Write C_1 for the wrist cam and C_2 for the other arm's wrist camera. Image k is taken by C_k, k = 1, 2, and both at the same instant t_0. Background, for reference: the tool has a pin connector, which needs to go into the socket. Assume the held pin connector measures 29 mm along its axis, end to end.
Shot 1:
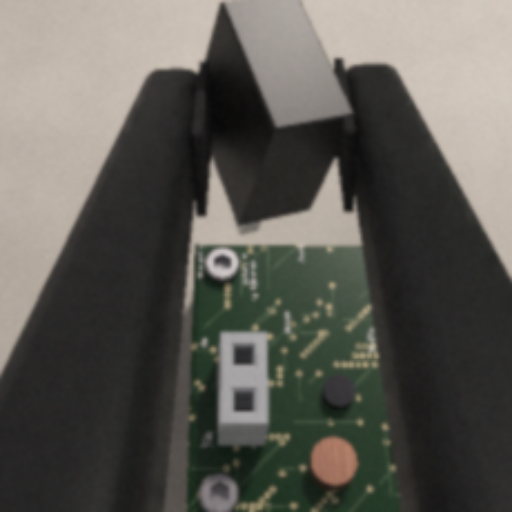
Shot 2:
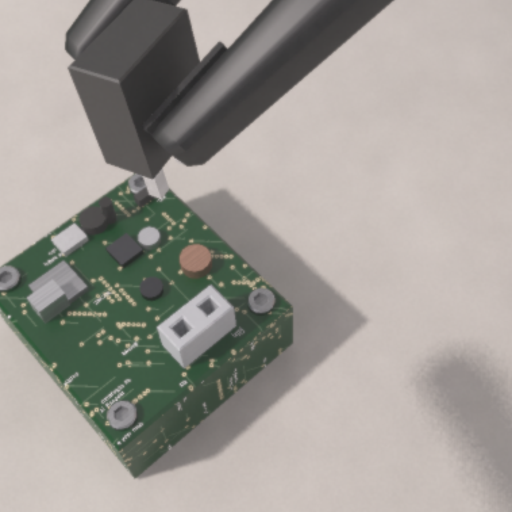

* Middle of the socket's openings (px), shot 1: (243, 377)
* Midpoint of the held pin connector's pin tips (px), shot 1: (235, 197)
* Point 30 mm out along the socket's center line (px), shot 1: (252, 299)
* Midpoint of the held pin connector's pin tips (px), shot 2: (172, 175)
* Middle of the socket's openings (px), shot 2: (195, 316)
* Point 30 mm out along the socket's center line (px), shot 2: (180, 248)
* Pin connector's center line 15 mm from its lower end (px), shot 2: (151, 108)
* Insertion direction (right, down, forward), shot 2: [0.01, 0.53, 0.85]
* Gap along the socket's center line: 58.3 mm
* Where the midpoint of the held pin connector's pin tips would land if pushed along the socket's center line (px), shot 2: (204, 327)
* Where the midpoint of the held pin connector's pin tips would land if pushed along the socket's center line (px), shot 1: (222, 375)
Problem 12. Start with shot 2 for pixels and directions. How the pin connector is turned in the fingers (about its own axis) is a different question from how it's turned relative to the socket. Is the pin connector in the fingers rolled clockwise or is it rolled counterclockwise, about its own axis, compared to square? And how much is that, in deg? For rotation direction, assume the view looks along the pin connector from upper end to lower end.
19° counterclockwise
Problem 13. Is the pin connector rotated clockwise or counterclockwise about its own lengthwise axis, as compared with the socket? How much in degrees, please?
19° counterclockwise
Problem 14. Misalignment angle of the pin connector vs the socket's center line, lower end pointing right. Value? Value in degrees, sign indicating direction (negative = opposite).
+4
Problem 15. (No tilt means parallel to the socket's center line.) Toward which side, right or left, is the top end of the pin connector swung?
left
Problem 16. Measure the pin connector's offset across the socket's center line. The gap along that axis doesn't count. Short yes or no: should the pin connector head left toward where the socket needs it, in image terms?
Yes
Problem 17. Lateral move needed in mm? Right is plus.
-1.5 mm
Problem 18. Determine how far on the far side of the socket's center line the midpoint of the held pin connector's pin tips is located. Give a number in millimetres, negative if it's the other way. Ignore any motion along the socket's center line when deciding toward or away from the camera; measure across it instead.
-3.3
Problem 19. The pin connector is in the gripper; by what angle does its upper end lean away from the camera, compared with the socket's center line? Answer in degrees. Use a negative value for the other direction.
+8
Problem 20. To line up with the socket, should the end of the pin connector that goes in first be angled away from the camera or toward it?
away
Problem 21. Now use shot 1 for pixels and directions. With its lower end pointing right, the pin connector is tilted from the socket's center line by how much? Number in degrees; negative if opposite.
-9
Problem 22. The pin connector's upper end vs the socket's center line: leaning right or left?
Right
